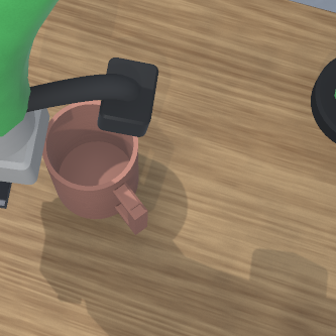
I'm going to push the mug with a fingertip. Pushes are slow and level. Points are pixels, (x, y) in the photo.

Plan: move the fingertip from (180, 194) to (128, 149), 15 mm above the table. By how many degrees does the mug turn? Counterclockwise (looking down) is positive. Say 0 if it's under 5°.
27
